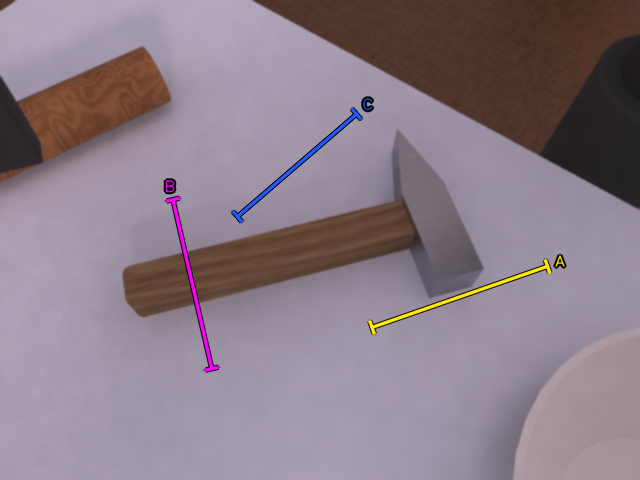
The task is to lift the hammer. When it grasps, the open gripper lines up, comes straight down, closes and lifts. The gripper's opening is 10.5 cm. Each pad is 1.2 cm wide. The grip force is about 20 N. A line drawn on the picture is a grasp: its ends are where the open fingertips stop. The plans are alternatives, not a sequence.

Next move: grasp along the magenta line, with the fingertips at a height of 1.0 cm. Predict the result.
It swings in the fingers, since they grip too far from its center of mass.

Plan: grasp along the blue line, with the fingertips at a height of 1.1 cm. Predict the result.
The fingers miss it, and close on air.
